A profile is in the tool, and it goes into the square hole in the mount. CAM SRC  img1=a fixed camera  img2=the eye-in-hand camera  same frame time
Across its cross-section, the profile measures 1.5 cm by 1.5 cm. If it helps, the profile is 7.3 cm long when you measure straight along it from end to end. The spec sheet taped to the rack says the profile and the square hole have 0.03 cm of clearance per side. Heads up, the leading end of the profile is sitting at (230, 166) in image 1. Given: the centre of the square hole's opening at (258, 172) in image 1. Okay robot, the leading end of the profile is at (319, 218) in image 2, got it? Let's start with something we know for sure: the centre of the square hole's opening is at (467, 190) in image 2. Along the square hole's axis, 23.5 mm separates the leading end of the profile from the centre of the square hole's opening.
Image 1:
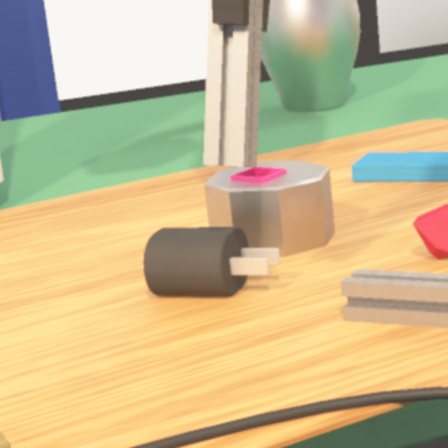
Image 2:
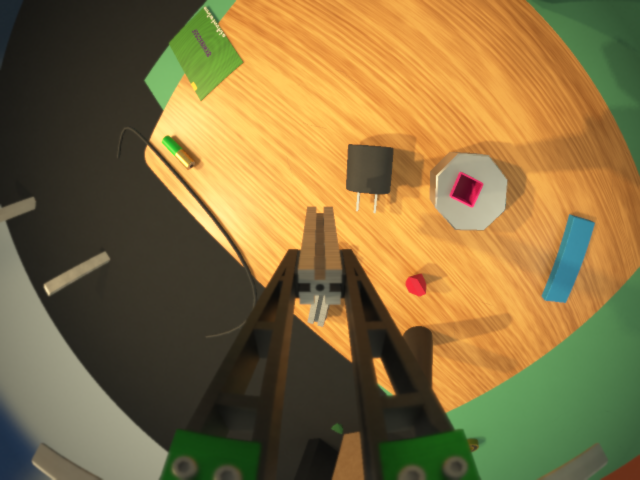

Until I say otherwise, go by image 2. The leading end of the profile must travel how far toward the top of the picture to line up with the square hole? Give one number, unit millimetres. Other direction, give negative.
20
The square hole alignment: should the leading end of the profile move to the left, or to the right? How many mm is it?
91 mm right
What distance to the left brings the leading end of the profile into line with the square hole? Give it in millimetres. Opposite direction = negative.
-91
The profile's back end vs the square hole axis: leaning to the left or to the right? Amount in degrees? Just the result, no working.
15° right
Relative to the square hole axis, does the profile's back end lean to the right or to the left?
Right
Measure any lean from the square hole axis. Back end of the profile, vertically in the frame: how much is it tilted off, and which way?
4°, down
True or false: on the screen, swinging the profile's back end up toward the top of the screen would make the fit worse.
False
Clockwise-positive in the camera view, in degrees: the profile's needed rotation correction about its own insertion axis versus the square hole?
18°
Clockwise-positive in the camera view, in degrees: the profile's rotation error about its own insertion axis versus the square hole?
-18°
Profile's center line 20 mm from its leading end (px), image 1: (232, 110)
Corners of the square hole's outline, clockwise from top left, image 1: (233, 175), (254, 167), (283, 169), (262, 177)
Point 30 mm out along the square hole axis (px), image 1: (251, 102)
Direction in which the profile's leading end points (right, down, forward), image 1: [-0.05, 0.99, 0.11]
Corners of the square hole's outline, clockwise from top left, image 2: (461, 173), (481, 184), (472, 205), (451, 196)
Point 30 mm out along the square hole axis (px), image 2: (480, 199)
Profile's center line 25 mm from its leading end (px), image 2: (319, 234)
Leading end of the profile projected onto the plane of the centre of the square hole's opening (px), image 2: (328, 208)
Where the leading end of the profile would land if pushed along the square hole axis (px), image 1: (237, 228)
